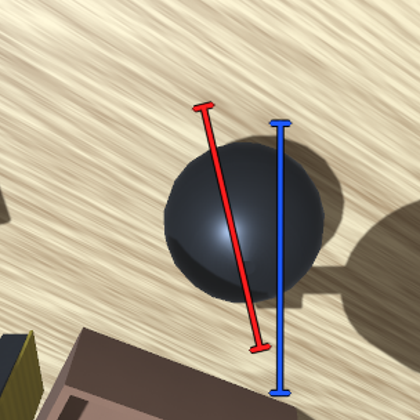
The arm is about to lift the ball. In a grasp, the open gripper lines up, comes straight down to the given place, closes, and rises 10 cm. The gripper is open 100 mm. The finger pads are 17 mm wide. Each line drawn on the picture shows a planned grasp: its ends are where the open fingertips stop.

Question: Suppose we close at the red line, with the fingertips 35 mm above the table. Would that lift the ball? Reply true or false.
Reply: true
